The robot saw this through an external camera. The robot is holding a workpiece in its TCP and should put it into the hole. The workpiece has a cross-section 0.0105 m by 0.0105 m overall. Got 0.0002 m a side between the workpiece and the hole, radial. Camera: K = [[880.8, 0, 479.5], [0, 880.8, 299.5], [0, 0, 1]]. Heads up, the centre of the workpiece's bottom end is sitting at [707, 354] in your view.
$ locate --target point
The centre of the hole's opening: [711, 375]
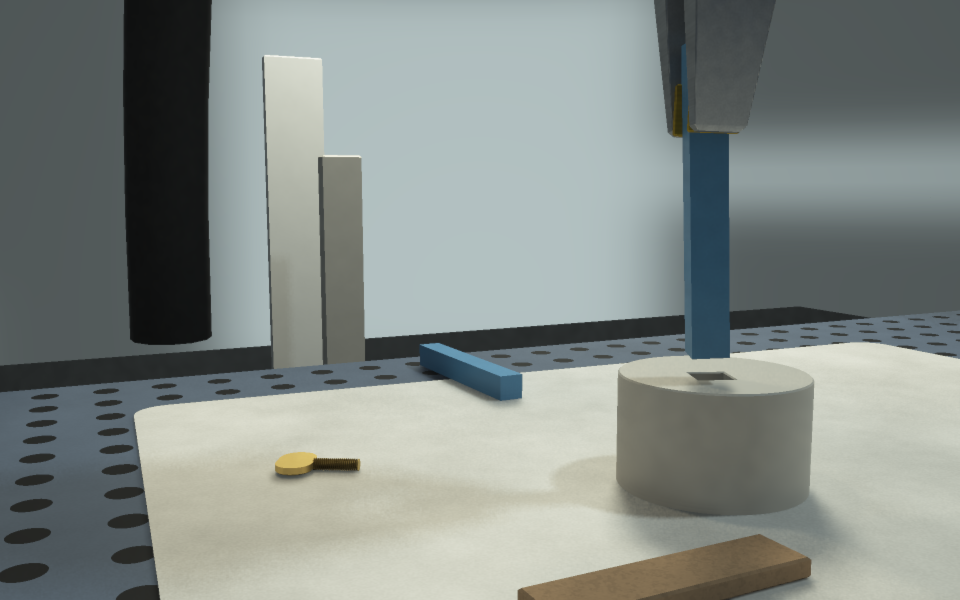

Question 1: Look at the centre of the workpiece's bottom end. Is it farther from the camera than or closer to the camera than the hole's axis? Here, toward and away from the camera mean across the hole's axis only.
closer
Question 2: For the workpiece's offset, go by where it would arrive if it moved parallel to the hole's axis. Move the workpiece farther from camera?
Yes
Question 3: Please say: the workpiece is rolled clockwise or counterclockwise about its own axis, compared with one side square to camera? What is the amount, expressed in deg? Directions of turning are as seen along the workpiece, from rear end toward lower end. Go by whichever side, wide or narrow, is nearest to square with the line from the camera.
counterclockwise, 12 deg
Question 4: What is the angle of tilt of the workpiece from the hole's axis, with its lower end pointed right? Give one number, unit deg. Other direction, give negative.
2
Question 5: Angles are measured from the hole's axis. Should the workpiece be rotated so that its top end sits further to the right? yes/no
yes
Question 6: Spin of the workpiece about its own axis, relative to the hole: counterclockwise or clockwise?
clockwise
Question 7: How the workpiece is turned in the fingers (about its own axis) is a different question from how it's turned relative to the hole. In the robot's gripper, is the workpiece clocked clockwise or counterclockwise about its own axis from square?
clockwise
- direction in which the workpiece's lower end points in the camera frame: [0.05, 0.99, 0.15]
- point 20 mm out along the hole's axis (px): [713, 308]
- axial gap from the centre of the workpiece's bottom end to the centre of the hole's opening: 7.5 mm
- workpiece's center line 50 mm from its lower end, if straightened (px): [712, 178]
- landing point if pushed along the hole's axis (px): [706, 380]
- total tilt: 3 deg
